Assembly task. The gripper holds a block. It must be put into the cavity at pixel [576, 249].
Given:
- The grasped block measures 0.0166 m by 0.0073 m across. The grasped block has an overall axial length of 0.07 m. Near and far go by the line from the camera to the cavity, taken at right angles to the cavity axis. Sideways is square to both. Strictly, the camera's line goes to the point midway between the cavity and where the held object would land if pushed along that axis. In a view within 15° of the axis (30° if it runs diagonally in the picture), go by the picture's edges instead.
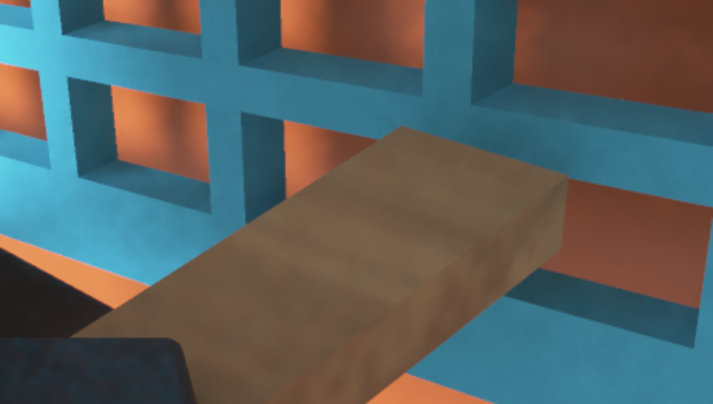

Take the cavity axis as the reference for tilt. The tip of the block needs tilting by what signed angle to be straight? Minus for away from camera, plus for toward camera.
-5°
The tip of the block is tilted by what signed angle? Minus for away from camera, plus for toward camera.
+5°
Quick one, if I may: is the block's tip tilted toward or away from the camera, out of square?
Toward
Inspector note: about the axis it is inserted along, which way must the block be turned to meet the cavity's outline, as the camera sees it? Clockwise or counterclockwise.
counterclockwise
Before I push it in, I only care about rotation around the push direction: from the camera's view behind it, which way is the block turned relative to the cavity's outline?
Clockwise
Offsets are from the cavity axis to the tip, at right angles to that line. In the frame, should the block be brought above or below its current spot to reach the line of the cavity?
Below
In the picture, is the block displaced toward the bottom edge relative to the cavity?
No
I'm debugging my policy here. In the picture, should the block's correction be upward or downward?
Downward
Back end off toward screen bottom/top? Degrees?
Toward screen bottom, 3°
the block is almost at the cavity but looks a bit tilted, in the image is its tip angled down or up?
its tip is angled up.
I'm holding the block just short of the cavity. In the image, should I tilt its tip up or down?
Down
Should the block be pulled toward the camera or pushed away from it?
pulled
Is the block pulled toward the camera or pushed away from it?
pushed
